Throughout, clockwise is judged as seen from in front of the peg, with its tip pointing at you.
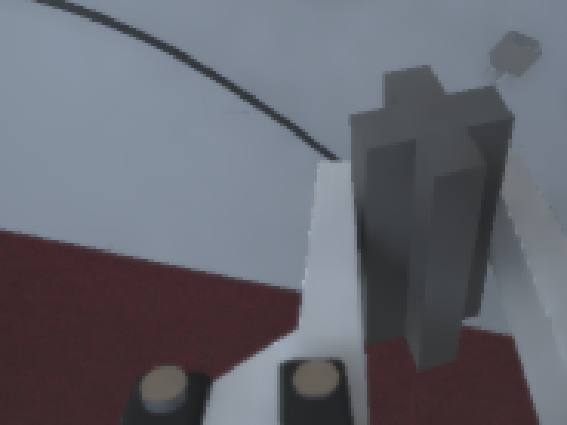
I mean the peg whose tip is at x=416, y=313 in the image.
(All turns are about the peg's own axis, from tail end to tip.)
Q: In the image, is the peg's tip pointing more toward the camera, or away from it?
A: away
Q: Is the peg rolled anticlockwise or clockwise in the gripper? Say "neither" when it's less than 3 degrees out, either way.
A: clockwise
